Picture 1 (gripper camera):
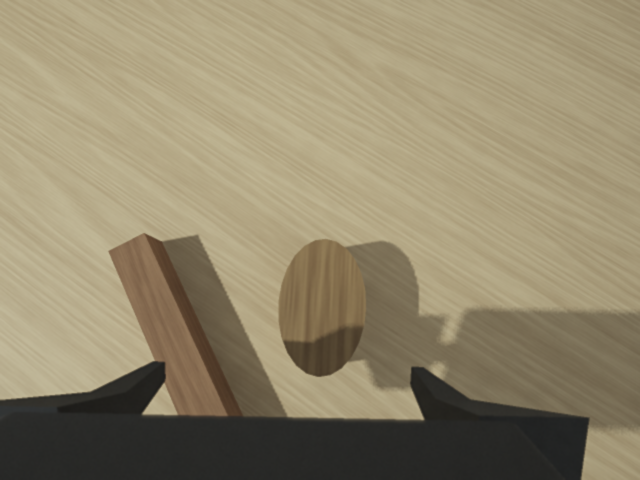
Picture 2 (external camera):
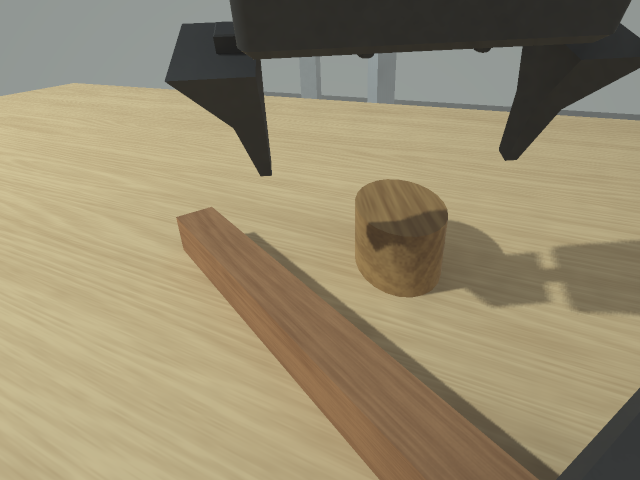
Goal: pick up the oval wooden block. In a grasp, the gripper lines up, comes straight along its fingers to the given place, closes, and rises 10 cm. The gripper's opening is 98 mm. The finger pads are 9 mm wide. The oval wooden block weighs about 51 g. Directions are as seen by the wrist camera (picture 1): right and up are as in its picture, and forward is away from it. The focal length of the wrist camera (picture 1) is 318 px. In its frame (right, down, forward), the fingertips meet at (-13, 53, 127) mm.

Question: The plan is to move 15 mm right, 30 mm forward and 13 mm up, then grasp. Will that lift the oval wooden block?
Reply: No
